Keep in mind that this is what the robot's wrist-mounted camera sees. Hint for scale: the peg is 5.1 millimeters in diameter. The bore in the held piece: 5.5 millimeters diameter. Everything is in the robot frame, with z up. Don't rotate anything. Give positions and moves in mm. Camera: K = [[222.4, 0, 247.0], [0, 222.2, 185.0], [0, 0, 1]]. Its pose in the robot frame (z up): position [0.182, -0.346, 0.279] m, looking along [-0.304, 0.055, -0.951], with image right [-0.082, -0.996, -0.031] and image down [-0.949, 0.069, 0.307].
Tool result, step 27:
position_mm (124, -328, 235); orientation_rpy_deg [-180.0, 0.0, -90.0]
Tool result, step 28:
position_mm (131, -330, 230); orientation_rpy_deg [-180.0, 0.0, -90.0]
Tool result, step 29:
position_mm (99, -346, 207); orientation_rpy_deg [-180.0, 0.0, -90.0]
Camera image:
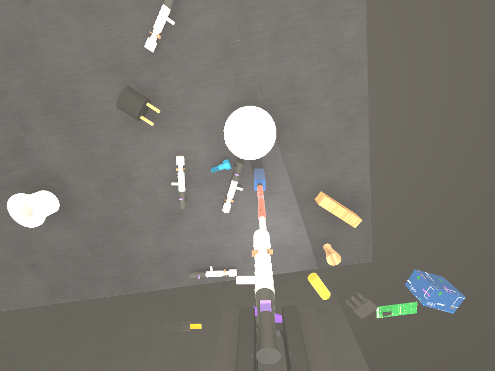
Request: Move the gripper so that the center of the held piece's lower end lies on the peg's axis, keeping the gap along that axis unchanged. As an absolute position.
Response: (98, -347, 207)
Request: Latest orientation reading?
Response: [-180.0, 0.0, -90.0]
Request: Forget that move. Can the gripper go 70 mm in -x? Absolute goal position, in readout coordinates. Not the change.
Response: (29, -346, 207)
